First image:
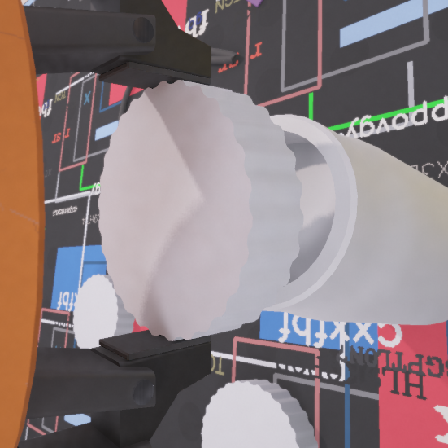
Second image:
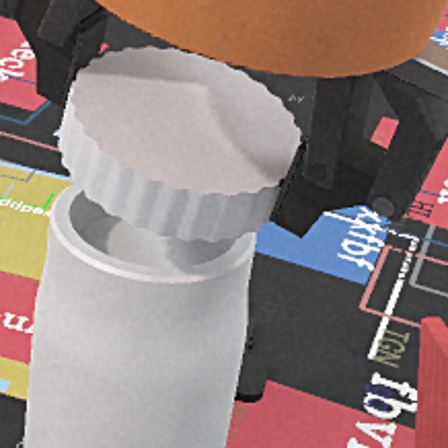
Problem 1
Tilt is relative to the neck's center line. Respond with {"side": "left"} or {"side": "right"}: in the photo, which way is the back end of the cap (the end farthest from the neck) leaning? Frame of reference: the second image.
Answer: {"side": "right"}
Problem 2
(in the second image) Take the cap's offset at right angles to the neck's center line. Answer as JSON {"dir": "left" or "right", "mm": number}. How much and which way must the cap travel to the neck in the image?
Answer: {"dir": "left", "mm": 2.6}
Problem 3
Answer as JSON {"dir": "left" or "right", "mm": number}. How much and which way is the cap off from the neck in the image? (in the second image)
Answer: {"dir": "right", "mm": 2.6}
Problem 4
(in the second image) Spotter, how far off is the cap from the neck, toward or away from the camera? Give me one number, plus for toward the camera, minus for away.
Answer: +2.5 mm
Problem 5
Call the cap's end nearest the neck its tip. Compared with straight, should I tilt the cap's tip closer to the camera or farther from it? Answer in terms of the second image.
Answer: Closer to the camera.
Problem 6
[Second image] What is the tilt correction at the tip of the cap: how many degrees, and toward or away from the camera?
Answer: 8° toward the camera
